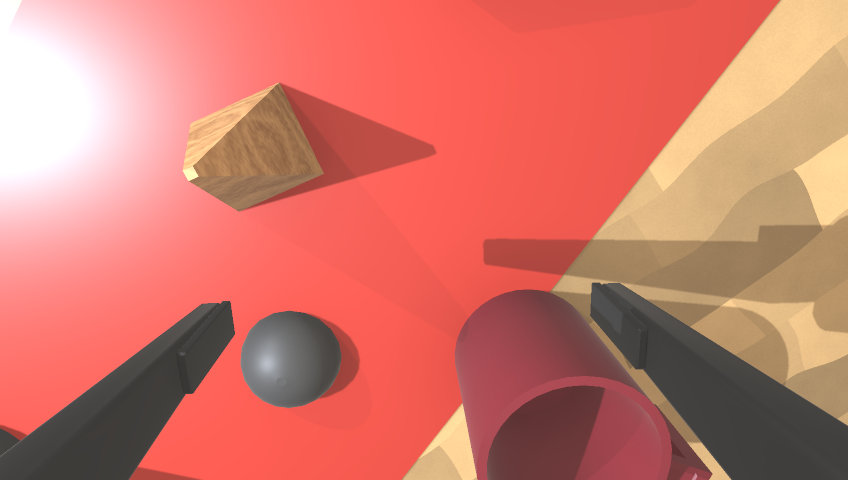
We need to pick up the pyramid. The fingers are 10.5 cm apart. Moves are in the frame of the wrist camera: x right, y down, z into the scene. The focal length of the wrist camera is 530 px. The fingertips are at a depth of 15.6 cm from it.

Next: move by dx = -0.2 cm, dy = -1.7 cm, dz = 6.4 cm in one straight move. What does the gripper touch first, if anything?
Nothing
